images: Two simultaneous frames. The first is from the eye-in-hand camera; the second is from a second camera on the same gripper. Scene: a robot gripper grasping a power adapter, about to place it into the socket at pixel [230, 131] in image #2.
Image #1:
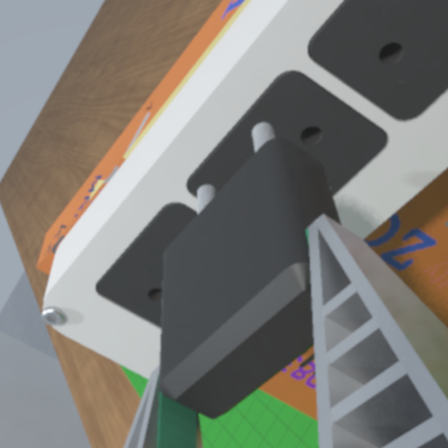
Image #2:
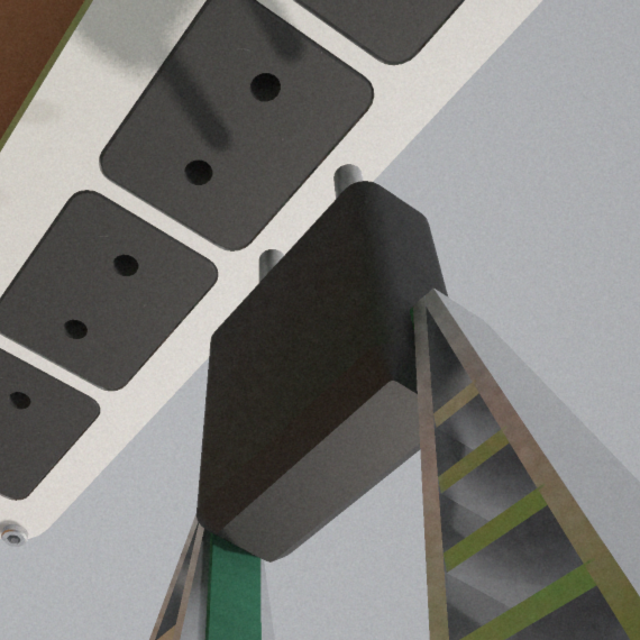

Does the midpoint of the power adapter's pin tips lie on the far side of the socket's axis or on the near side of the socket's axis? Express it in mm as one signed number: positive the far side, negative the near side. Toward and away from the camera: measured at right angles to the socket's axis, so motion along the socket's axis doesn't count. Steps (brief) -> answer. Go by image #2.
Image #2: tip at [308, 218], socket at [230, 131]
Image #1: tip at [233, 162], socket at [283, 164]
Let g be the gap along the axis, d the offset away from image #2's camera, and s the offset to the right in image #2
s ≈ 12.3 mm
In image #2 it looks 13.3 mm out along the axis: 0.43 g + 0.9 d - 0.08 s = 13.3
In image #1 it looks -2.8 mm out along the axis: 0.53 g - 0.83 d - 0.18 s = -2.8
Solving: g = 13.6 mm, d = 9.4 mm
=> +9.4
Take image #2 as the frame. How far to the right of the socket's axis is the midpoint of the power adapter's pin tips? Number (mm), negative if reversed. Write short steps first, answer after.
Tip at [308, 218], socket at [230, 131]
Gap along the axis ≈ 13.7 mm
Pushed straight in, it lands at [305, 177]
Its miss has a component of 73.5 px right
Scale that way ≈ 5.95 px/mm
Offset = 73.5 / 5.95 = 12.4 mm
=> +12.4
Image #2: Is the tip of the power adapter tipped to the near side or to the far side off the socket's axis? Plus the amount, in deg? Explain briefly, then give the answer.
If it were straight, the power adapter would be seen about 31° from end-on
It's seen about 30° from end-on
Its tail end leans 31 - 30 = 1° to the near side, so its tip points to the far side
=> 1° to the far side
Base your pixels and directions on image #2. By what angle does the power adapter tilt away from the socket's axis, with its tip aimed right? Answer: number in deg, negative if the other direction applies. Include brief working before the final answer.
Tip at [308, 218]
50 mm back along its center line: [322, 431]
If it were straight, that would be at [326, 434]
The difference has a component of 4.2 px left
At about 8.6 px/mm, that's 4.2 / 8.6 = 0.5 mm
Its tail end leans asin(0.5 / 50) = 1° that way, so its tip points right
=> +1
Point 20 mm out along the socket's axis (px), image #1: [292, 212]
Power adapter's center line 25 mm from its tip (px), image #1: [241, 231]
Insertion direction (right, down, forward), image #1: [0.11, -0.61, 0.79]
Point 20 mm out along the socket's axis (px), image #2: [227, 189]
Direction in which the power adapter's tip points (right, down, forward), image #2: [0.12, -0.60, 0.79]
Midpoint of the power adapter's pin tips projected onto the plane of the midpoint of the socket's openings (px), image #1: [231, 132]
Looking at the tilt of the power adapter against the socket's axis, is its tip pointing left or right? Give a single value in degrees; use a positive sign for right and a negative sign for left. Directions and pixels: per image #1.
0
